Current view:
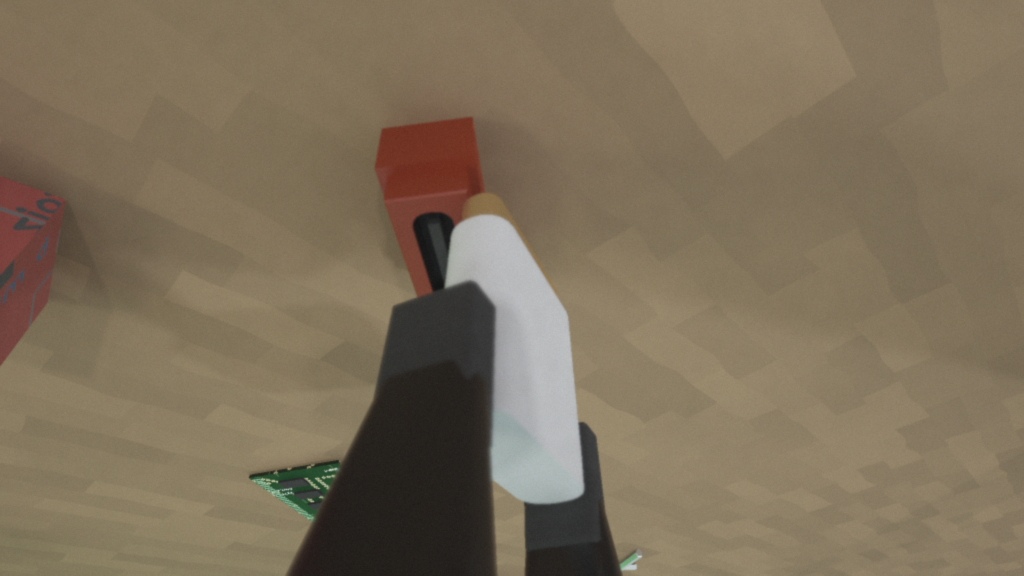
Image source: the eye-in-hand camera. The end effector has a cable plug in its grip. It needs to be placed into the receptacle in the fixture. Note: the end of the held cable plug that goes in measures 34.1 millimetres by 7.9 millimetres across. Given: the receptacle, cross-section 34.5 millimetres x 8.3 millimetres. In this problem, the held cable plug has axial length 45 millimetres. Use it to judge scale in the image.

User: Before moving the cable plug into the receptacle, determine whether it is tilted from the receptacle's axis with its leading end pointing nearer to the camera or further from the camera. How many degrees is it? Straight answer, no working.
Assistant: 1° nearer

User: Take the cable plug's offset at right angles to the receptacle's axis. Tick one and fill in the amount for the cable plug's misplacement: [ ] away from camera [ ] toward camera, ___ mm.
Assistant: Toward camera, 6 mm

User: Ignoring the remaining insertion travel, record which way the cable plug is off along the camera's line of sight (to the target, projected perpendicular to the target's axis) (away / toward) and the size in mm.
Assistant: Toward, 6 mm

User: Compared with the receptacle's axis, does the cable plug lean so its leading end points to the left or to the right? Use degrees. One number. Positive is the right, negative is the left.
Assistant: +5

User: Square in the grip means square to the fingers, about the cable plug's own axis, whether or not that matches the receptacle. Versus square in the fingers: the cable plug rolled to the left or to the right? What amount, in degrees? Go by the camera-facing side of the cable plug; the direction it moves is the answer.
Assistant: 0°

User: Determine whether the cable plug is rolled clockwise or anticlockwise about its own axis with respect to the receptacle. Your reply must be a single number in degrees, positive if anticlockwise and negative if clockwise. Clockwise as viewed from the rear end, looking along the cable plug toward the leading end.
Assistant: +20

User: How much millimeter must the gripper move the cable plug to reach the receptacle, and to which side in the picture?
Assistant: 15 mm to the left

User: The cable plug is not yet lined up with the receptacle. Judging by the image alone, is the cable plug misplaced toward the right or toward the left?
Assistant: Toward the right
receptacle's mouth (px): x=446, y=274
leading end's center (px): x=514, y=254
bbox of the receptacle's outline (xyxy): [412, 211, 474, 323]
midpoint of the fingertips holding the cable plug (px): x=512, y=381
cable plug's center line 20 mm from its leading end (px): x=514, y=330
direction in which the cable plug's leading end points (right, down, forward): [0.00, -0.74, 0.67]
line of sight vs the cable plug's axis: 44°
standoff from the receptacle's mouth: 2 mm
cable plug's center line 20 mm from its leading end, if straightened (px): x=524, y=328
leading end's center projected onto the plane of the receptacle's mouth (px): x=513, y=248
